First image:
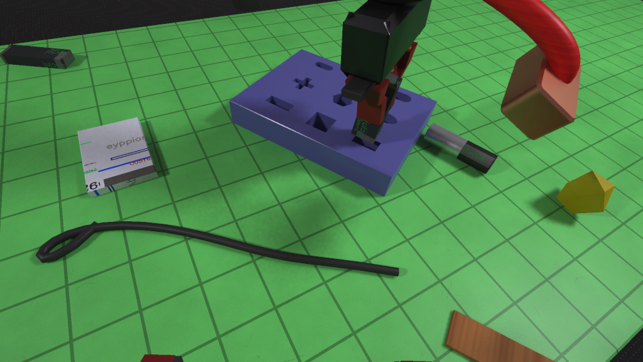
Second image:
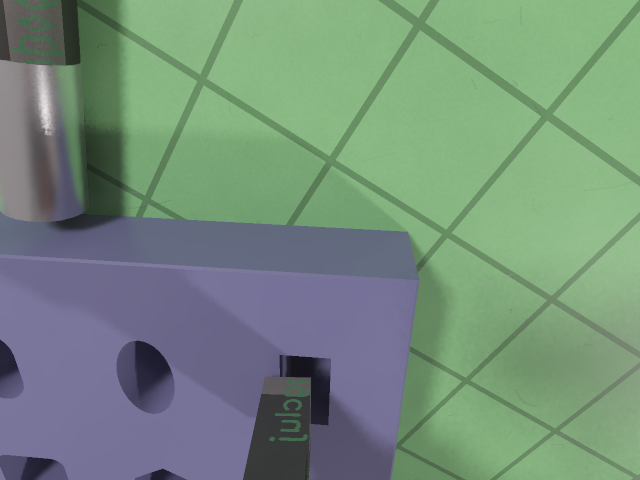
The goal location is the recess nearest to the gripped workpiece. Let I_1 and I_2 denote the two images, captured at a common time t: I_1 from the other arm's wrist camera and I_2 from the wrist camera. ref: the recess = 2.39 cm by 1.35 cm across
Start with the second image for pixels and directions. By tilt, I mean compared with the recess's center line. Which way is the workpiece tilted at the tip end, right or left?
Left

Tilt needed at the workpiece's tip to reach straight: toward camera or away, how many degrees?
Toward, 6°

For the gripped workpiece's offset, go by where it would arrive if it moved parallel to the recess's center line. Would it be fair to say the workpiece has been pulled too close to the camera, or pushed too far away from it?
pushed

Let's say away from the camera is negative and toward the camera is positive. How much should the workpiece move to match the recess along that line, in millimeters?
+5.0 mm

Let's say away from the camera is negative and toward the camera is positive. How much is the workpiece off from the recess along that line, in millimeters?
-5.0 mm

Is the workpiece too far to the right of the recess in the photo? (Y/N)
N
